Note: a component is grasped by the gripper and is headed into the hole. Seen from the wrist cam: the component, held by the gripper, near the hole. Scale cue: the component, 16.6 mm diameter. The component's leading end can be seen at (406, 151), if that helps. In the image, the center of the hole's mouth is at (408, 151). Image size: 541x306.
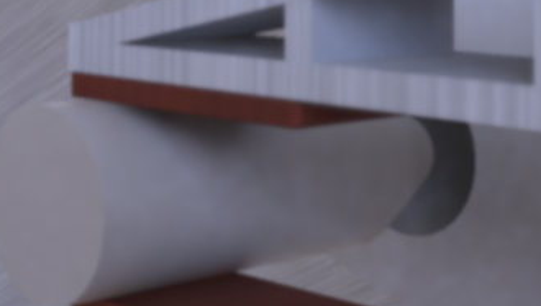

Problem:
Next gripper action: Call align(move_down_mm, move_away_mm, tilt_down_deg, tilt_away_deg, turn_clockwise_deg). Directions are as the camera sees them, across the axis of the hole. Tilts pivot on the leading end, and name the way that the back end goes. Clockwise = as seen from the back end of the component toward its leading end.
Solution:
align(0.1, -0.1, 0, 0, 0)
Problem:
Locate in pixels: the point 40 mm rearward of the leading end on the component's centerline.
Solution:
(93, 197)
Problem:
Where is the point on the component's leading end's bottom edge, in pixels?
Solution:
(412, 186)
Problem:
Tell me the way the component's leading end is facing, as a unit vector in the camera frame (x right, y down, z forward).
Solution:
[0.77, 0.00, 0.64]
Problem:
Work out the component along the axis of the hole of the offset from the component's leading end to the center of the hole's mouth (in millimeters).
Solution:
0.1 mm
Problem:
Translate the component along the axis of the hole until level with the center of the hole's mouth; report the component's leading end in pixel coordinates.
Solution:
(407, 151)
